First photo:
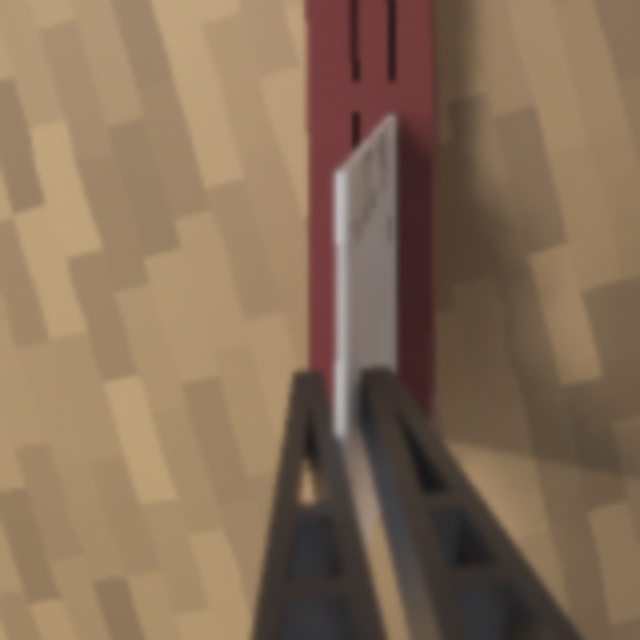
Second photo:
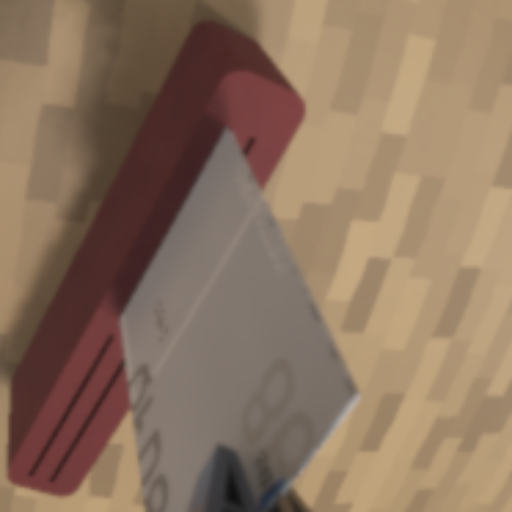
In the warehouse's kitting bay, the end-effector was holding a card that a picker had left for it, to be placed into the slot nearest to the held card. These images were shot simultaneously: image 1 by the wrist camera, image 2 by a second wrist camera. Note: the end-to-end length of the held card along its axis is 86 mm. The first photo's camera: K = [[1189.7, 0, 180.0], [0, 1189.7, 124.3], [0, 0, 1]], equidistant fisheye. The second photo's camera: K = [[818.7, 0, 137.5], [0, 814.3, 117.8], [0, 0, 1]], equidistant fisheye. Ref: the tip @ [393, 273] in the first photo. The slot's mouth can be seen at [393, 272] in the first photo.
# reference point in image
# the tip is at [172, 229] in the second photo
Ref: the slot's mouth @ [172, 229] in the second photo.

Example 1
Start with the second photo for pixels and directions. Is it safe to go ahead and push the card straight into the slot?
Yes. It's lined up and straight, so slide it straight in.
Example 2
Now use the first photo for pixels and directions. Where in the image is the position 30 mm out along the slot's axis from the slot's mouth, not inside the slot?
[380, 313]
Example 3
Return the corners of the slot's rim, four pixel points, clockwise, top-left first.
[388, 117], [396, 117], [395, 420], [387, 420]
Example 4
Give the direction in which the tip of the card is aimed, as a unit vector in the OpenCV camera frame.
[0.23, -0.08, 0.97]
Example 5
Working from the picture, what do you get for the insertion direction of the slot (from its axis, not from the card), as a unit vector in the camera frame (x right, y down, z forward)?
[0.24, -0.08, 0.97]
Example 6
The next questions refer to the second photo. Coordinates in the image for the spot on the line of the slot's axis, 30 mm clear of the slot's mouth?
[192, 306]
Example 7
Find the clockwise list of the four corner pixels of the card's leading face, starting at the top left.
[223, 132], [227, 133], [125, 315], [121, 314]
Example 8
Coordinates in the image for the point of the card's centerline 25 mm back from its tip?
[188, 291]
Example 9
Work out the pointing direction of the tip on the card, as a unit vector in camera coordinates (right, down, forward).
[-0.09, -0.38, 0.92]
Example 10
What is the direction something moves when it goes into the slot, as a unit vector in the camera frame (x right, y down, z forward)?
[-0.09, -0.38, 0.92]
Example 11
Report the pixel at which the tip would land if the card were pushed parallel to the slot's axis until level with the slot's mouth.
[172, 228]
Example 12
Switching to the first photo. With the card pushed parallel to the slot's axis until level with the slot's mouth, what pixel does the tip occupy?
[393, 273]
